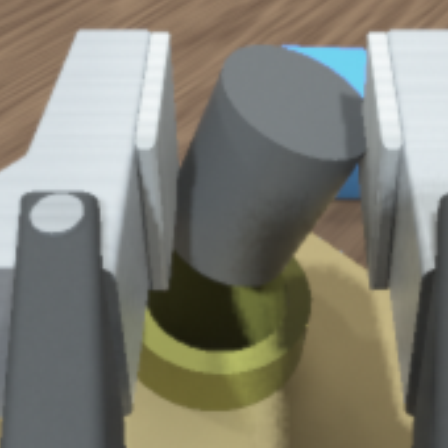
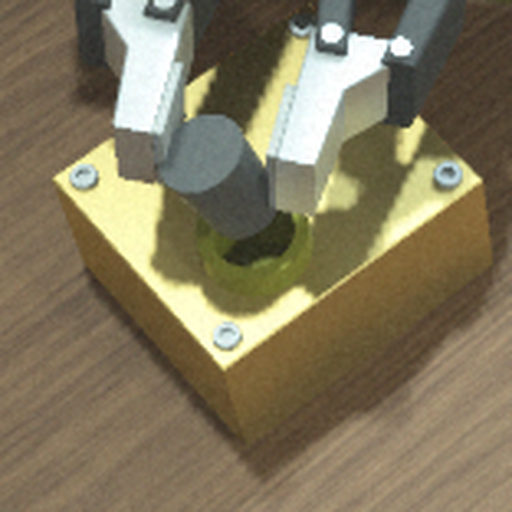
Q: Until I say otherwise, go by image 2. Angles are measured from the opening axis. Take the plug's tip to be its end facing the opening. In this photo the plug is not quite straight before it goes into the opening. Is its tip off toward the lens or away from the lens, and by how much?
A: Toward the lens, 5°

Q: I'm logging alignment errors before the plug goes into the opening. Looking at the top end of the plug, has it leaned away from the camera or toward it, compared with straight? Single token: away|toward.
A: away

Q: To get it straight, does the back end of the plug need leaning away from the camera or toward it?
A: Toward the camera

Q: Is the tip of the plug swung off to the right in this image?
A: Yes.

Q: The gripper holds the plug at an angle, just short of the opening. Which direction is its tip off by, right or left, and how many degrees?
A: Right, 16 degrees
